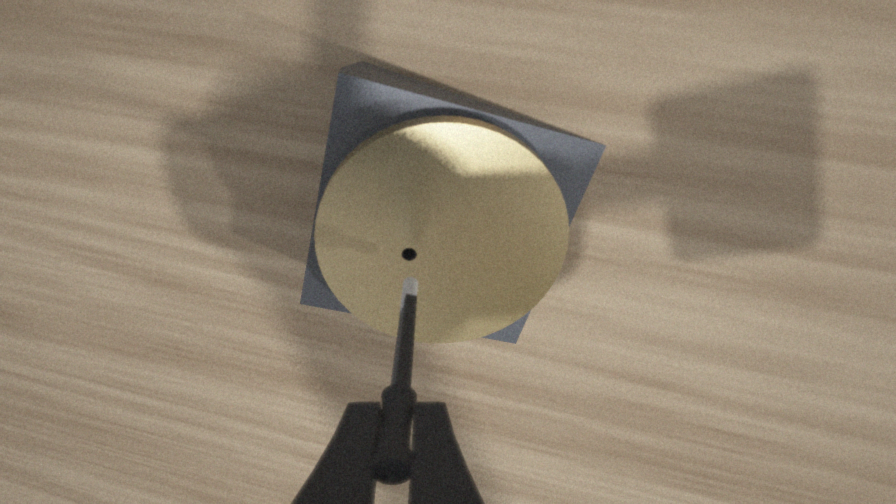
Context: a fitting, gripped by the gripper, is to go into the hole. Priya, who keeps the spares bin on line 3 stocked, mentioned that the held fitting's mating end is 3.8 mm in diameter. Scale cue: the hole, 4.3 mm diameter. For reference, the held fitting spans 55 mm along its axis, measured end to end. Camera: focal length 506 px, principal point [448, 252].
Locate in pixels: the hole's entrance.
[409, 254]
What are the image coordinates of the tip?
[410, 282]
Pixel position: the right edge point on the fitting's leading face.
[417, 282]
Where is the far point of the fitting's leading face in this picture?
[410, 288]
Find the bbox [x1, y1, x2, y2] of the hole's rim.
[401, 247, 416, 260]
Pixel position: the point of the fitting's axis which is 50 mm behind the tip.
[394, 445]
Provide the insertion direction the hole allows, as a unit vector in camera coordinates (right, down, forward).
[-0.05, -0.52, 0.85]
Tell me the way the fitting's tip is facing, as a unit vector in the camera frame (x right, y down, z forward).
[-0.01, -0.52, 0.85]
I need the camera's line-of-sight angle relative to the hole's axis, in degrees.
32°
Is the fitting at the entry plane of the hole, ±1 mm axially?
No
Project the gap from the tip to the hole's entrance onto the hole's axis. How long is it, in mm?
11.5 mm
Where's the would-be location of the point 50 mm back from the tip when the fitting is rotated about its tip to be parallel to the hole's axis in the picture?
[408, 444]
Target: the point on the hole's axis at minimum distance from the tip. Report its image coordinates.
[408, 277]
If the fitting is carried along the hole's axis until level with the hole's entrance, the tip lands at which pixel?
[410, 259]
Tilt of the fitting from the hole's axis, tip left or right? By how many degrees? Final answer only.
Right, 3°
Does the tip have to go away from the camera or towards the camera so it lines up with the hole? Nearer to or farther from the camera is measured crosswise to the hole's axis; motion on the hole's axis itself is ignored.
Towards
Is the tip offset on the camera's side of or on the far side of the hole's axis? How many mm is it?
Far side, 1.6 mm
